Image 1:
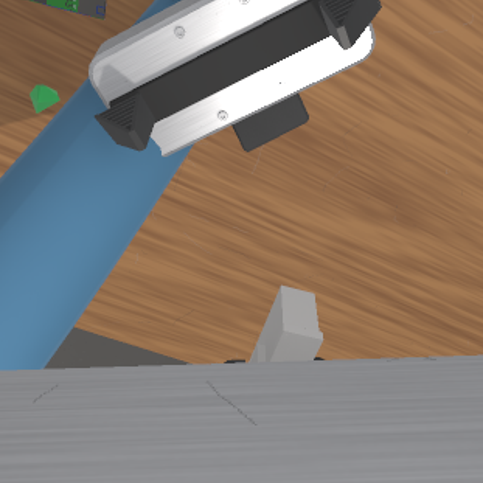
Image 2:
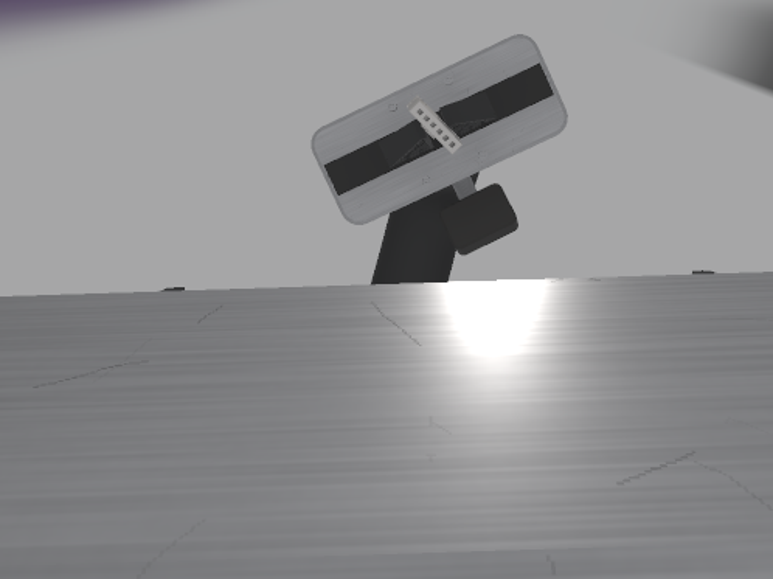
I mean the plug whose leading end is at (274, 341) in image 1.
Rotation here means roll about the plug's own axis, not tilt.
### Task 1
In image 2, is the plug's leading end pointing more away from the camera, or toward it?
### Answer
Toward
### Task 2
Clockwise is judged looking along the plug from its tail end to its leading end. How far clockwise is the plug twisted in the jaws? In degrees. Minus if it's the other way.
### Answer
19
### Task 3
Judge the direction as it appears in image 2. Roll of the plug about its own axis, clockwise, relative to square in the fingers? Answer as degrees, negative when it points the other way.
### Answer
-19
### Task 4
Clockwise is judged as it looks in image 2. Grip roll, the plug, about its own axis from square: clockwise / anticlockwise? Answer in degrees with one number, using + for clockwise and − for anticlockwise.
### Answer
-19
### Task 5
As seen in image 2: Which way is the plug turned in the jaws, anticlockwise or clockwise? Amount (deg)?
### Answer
Anticlockwise, 19°
